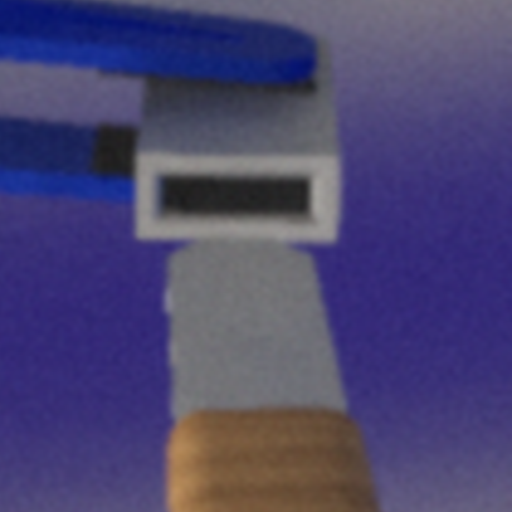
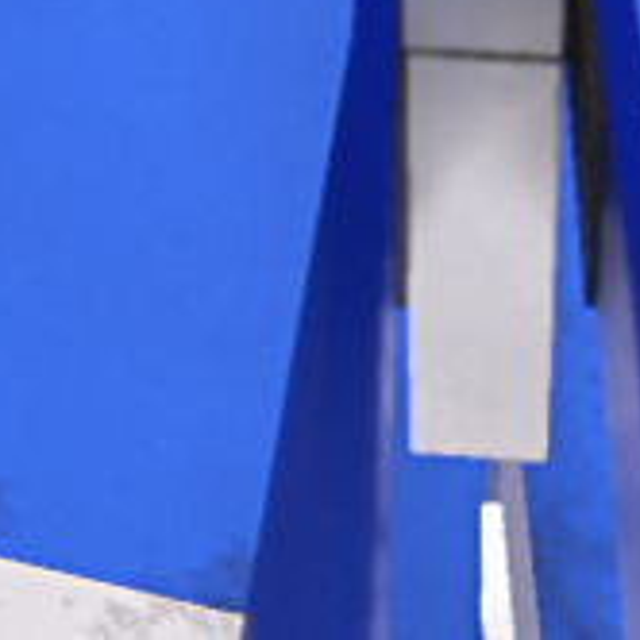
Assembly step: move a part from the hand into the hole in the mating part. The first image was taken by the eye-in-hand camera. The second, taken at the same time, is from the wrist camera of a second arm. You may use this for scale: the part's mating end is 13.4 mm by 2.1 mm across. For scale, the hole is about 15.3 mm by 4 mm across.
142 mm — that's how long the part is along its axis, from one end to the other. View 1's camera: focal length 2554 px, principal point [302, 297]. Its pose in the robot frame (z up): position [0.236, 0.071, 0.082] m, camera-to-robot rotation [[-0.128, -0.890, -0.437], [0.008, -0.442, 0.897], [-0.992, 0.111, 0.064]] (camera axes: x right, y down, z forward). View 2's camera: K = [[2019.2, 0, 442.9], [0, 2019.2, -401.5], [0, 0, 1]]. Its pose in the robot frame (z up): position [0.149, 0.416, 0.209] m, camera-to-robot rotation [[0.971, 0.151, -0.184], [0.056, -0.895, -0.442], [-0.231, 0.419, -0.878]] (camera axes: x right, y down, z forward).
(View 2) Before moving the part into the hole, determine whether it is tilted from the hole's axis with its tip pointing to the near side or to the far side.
Near side

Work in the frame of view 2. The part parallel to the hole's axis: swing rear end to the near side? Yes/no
Yes

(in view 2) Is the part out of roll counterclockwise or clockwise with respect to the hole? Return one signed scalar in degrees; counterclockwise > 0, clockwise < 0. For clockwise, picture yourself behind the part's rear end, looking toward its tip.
0

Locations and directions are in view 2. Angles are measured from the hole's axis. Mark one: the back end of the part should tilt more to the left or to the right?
left

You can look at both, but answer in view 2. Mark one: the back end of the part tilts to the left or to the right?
right
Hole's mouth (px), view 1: [237, 197]
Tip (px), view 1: [236, 242]
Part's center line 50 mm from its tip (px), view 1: [262, 430]
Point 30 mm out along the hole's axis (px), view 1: [235, 316]
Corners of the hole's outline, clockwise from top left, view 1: [161, 178], [313, 180], [312, 217], [161, 215]
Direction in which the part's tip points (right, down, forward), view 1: [-0.06, -0.31, 0.95]
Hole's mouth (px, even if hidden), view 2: [488, 337]
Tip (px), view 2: [494, 466]
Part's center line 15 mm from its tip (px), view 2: [509, 593]
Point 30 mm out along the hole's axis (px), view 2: [485, 614]
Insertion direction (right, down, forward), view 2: [0.00, -0.89, -0.46]
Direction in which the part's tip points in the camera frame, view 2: [-0.09, -0.87, -0.49]
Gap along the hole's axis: 13.3 mm
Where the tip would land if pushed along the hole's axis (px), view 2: [495, 337]
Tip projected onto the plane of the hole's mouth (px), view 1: [237, 193]

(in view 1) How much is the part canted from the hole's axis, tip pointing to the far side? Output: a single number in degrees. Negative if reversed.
5

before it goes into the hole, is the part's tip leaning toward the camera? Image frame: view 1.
no
